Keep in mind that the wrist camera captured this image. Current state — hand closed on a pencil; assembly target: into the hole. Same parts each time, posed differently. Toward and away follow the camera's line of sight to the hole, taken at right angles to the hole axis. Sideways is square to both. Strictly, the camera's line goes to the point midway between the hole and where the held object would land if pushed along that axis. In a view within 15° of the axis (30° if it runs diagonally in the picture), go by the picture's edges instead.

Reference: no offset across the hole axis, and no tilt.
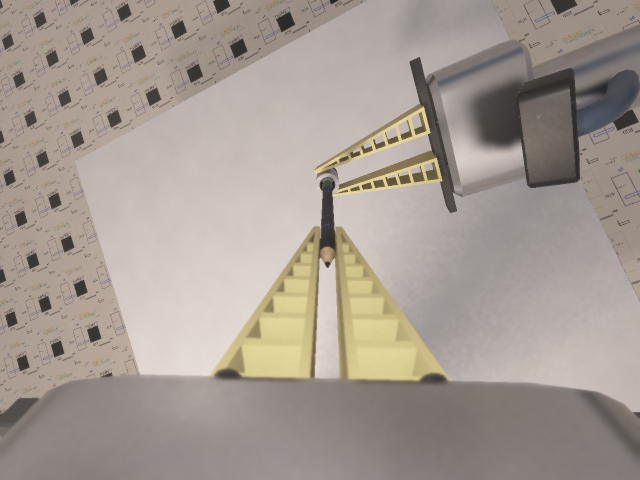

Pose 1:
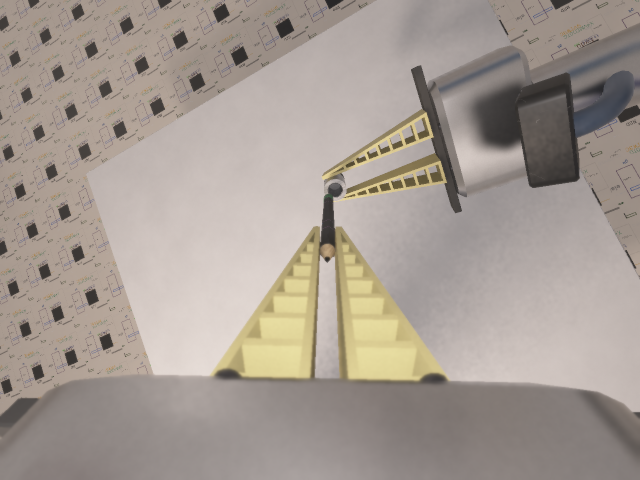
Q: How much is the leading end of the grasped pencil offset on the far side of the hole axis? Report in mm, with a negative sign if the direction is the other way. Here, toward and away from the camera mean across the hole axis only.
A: 4.5

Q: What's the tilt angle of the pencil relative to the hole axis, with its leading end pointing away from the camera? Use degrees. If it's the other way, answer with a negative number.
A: 5
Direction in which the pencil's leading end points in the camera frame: [0.03, -0.32, 0.95]

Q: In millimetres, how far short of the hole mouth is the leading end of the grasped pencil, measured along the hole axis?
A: Hard to tell from nearly end-on: roughly 0 to 14 mm. A look from the side would settle it.

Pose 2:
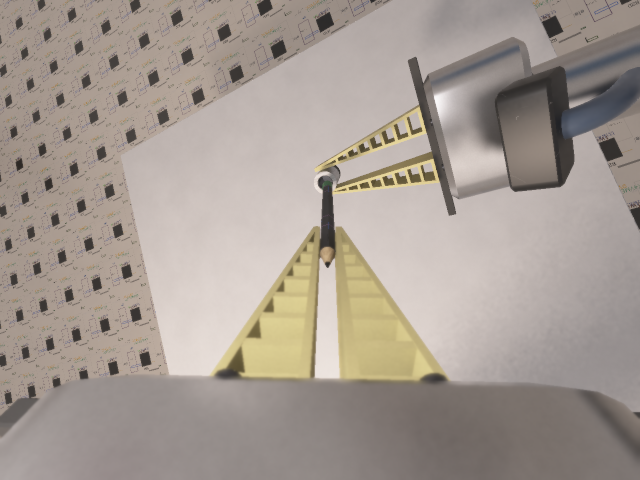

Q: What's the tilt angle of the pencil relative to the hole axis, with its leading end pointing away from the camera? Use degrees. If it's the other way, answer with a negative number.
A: 4
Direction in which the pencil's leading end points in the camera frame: [0.02, -0.41, 0.91]

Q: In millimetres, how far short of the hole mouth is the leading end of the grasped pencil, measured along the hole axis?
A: Hard to tell at this size: roughly 0 to 12 mm. A closer look would settle it.

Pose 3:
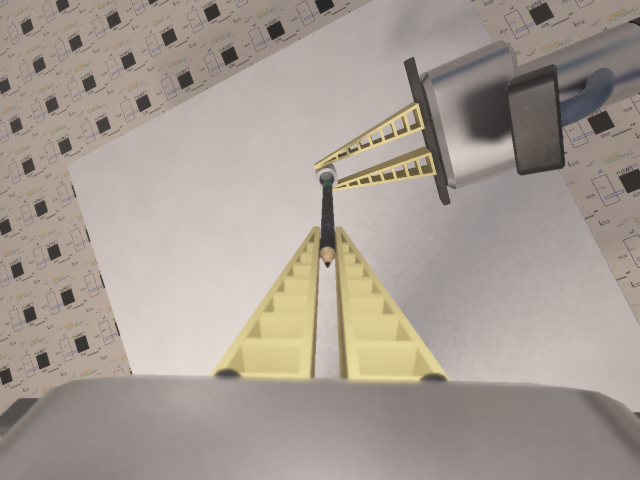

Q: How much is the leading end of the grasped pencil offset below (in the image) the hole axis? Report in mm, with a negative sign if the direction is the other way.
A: 2.3

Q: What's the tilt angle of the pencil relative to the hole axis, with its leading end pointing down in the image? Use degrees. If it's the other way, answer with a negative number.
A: -1
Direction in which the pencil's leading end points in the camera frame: [0.02, -0.41, 0.91]

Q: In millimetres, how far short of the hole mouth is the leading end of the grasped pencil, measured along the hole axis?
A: Hard to tell from nearly end-on: roughly 0 to 17 mm. A look from the side would settle it.
